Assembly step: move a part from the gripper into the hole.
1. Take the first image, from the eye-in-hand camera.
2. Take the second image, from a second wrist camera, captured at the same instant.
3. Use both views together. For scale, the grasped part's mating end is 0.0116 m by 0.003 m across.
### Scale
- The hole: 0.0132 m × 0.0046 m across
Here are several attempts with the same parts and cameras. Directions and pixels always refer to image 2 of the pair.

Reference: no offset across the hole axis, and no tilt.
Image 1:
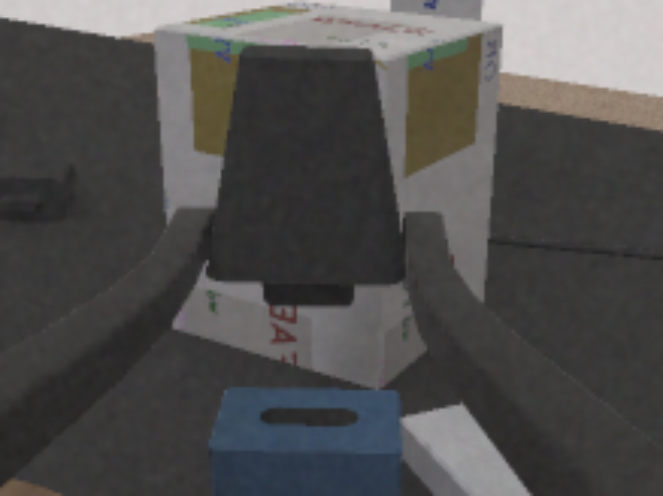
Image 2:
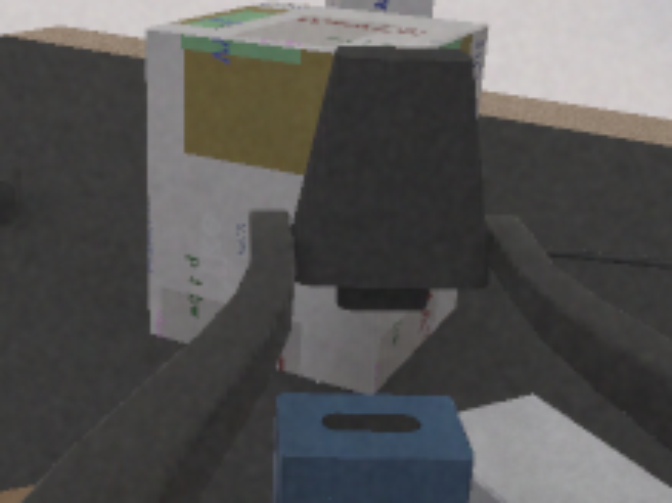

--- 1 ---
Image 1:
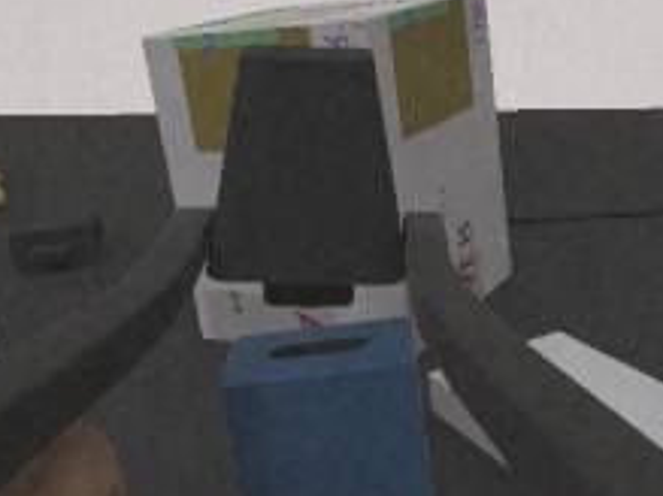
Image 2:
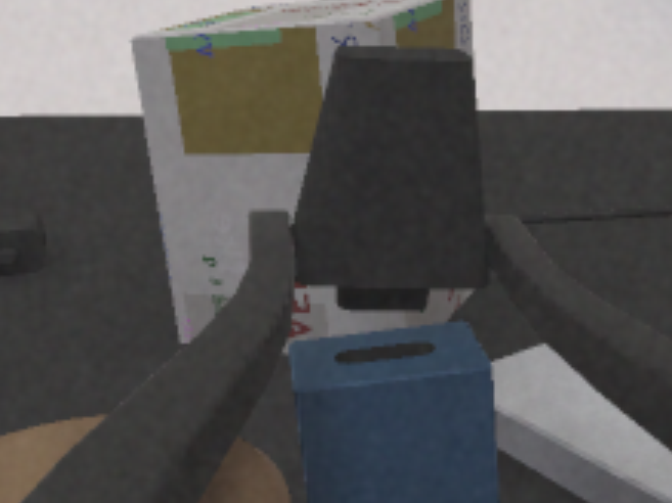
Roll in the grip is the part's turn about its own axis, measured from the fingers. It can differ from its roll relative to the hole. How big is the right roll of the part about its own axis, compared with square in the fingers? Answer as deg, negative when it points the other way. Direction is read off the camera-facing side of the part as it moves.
0
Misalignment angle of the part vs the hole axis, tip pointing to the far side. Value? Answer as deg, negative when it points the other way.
3

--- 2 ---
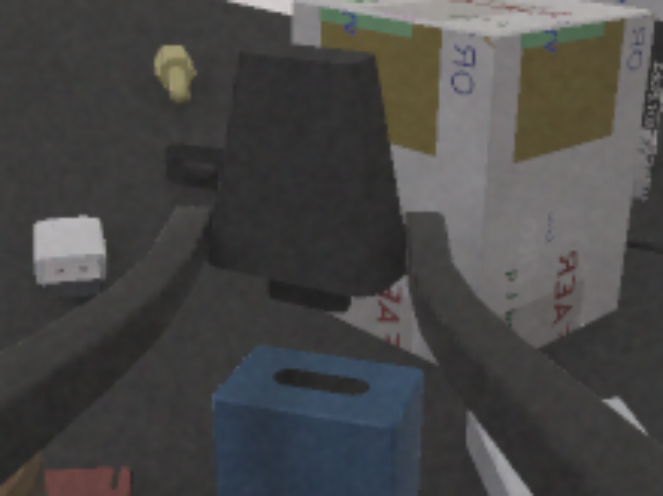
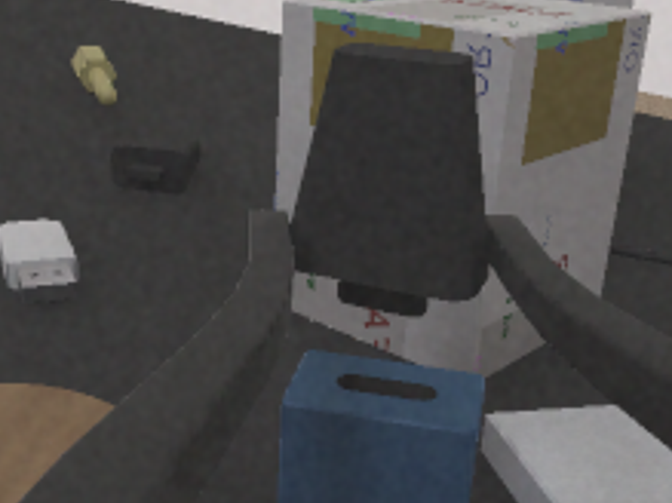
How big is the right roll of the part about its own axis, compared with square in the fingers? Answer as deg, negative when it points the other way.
-26
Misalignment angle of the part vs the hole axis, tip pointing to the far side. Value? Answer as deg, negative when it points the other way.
0
